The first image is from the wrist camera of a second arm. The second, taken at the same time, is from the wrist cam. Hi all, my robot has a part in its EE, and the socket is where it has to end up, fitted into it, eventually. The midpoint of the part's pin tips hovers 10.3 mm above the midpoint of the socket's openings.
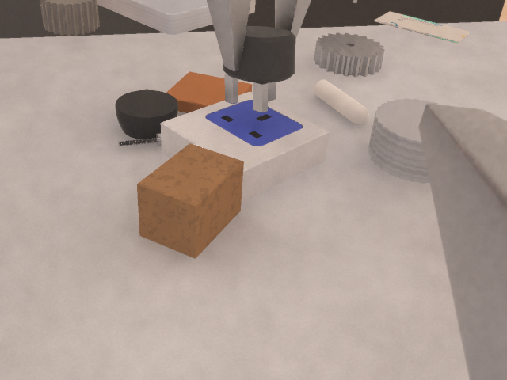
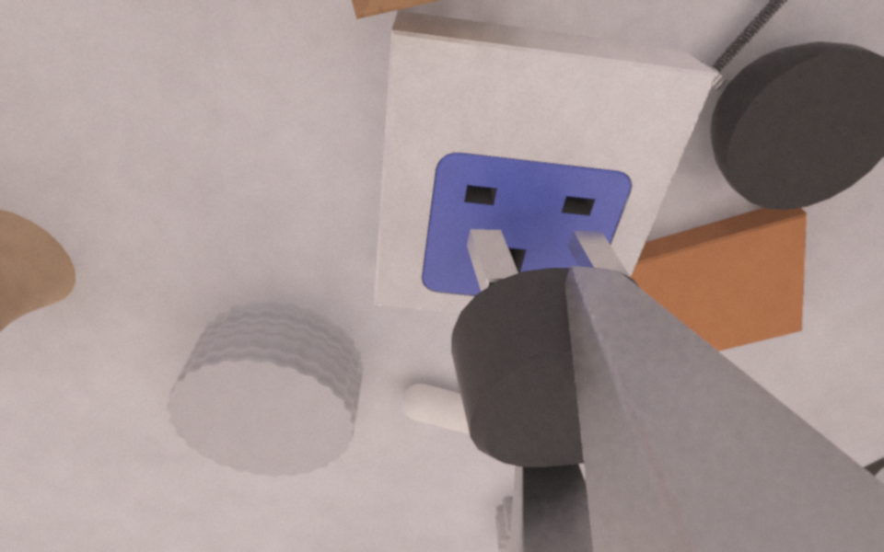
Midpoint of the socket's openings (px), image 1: (254, 121)
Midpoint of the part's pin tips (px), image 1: (258, 103)
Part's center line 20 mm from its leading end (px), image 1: (258, 66)
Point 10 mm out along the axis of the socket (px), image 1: (255, 104)
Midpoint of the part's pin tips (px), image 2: (523, 271)
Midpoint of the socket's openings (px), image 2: (520, 236)
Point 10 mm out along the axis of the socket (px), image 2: (526, 261)
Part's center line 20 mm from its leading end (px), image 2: (552, 340)
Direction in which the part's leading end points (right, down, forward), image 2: [-0.16, -0.66, 0.74]
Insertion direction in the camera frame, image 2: [0.00, -0.59, 0.81]
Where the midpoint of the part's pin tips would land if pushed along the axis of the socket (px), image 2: (517, 245)
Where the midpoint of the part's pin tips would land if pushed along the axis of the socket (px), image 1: (257, 120)
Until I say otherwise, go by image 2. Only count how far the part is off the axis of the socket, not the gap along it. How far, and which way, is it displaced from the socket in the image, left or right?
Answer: 1.0 mm left
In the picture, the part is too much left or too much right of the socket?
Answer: Too much left
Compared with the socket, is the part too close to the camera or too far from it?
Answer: Too far
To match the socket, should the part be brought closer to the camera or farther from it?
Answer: Closer
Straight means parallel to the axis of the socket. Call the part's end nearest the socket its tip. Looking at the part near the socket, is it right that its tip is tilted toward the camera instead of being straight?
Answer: Yes
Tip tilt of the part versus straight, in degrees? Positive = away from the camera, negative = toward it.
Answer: -7°
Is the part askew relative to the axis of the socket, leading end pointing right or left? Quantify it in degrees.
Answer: 7° left
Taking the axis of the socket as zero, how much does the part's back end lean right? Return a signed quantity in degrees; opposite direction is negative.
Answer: +7
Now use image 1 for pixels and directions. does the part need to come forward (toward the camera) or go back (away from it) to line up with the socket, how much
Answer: forward, 1.7 mm
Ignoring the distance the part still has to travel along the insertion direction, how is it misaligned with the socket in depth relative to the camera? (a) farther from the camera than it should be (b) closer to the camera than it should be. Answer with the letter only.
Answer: a
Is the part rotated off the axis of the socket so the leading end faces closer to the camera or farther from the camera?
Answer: Closer
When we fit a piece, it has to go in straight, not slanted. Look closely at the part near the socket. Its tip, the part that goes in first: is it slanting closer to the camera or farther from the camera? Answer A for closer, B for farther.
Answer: A
